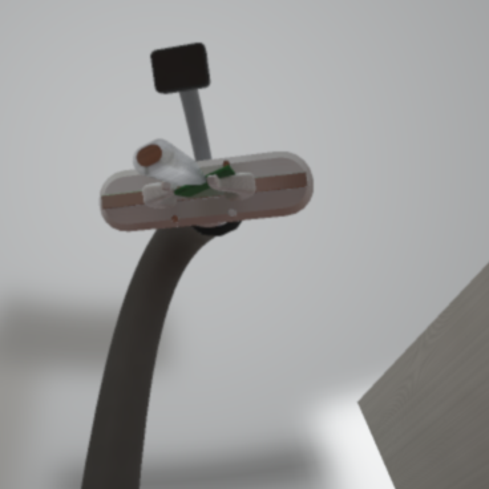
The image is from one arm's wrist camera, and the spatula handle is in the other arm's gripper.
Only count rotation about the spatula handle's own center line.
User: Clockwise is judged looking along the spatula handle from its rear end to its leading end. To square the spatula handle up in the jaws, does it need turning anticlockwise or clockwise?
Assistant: Anticlockwise
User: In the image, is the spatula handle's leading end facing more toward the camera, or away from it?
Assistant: Toward
